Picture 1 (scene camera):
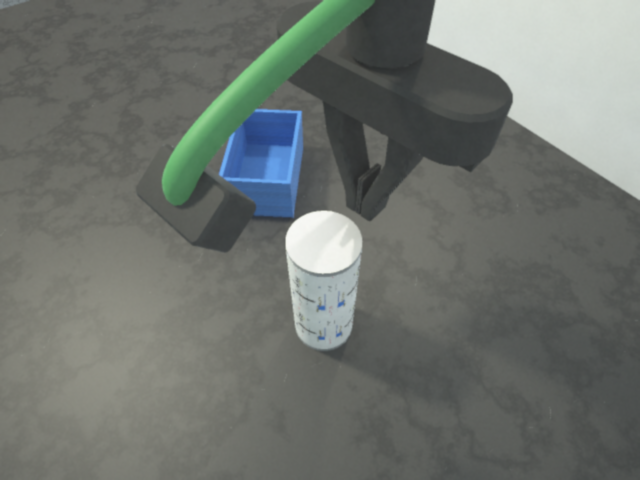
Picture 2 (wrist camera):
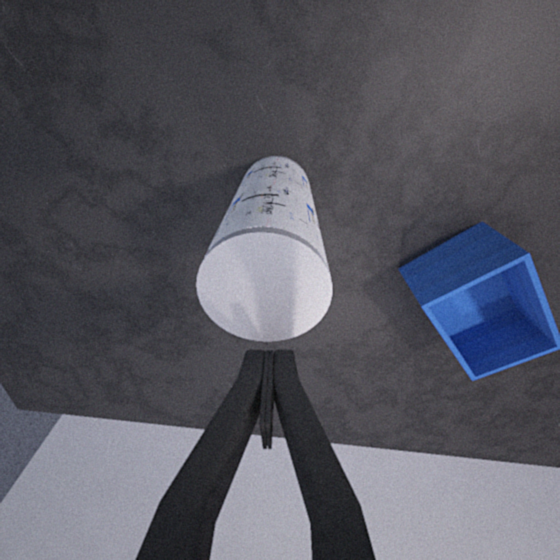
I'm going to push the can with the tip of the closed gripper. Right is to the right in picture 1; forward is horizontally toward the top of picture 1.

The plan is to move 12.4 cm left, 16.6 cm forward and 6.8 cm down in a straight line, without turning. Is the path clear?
Yes.
